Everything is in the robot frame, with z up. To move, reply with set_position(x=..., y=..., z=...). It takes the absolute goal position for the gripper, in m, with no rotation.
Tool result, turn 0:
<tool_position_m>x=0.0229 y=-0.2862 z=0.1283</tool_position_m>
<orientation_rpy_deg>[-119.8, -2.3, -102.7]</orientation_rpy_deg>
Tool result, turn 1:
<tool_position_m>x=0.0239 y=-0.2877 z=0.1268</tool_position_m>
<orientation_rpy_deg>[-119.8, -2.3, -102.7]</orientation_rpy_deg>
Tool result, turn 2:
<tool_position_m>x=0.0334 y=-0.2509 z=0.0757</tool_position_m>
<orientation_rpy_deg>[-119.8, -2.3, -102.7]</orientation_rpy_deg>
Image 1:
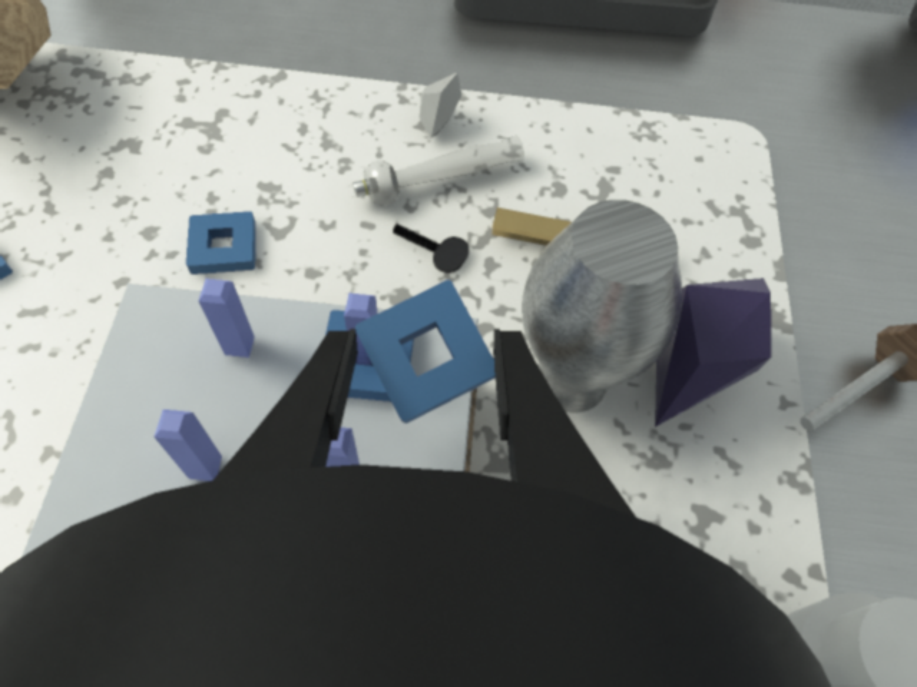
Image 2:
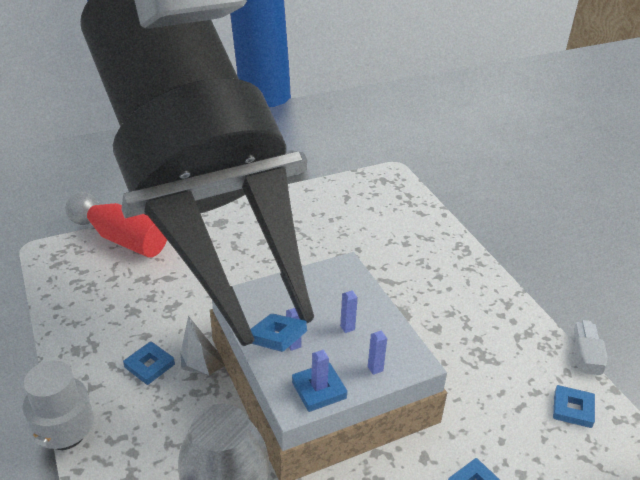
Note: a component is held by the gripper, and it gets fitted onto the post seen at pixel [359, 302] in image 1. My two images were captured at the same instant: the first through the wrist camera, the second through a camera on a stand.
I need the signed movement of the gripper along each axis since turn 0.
x=0.0105 y=0.0353 z=-0.0526
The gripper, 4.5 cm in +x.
set_position(x=0.0784, y=-0.2509, z=0.0757)
